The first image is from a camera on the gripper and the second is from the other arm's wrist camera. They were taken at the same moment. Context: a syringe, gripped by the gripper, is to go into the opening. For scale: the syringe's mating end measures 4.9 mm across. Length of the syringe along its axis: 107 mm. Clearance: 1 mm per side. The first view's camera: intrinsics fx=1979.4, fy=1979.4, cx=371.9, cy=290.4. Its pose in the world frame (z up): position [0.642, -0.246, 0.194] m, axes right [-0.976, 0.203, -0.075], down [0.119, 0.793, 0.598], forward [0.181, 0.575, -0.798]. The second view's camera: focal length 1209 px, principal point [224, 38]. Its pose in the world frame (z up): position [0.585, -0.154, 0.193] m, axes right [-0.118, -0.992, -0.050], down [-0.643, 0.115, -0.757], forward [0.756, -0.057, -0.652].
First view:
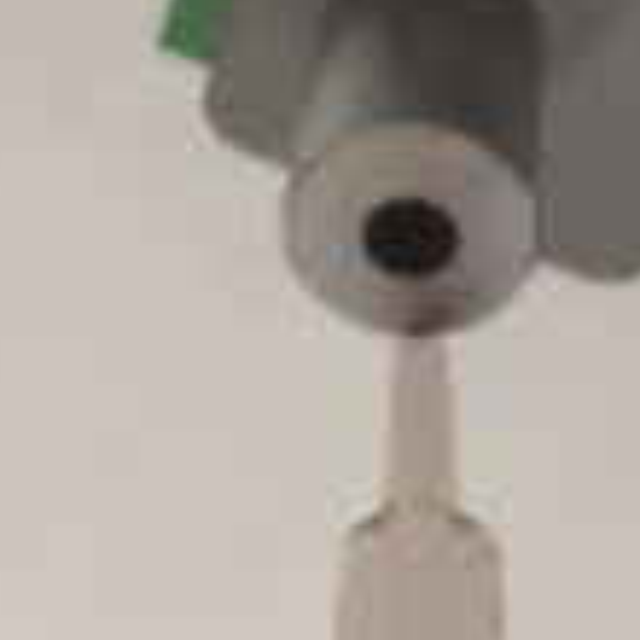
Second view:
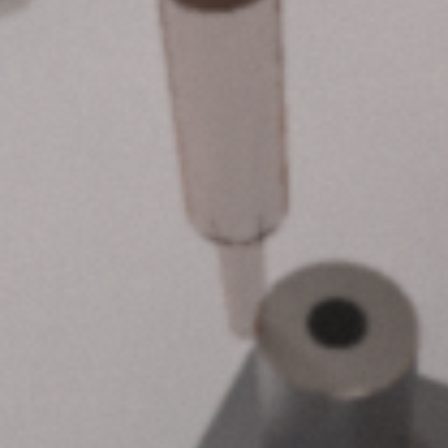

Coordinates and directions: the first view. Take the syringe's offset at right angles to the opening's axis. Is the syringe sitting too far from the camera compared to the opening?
Yes
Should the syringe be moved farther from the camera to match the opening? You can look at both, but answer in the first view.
No
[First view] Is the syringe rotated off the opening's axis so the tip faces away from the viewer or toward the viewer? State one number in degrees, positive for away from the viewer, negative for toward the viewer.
0
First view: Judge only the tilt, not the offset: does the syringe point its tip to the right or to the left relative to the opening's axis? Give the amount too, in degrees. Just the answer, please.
left, 3°
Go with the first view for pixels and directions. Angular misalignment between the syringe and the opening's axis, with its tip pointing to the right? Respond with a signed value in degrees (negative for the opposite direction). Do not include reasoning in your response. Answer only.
-3
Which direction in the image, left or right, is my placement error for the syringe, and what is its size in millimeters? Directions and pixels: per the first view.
Right, 1.5 mm
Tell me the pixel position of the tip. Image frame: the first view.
[420, 352]
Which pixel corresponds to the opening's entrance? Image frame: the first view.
[409, 238]
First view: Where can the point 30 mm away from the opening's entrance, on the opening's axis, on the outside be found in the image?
[378, 543]
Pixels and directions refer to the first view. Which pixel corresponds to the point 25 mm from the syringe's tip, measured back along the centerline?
[420, 607]
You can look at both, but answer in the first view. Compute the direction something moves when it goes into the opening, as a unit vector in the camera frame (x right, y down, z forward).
[0.07, -0.60, 0.80]
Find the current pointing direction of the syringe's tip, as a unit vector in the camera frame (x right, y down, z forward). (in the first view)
[0.02, -0.60, 0.80]
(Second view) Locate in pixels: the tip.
[247, 324]
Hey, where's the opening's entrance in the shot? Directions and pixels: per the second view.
[337, 323]
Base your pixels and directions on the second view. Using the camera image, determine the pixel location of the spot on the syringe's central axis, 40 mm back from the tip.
[225, 66]
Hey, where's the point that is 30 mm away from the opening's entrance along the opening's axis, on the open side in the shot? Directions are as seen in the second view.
[340, 128]
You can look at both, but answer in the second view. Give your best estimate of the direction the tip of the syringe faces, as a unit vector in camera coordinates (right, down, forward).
[0.06, 0.72, 0.69]
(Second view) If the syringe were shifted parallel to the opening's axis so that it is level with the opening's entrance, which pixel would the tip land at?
[247, 326]
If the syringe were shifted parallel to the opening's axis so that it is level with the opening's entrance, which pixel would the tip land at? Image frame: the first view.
[420, 350]
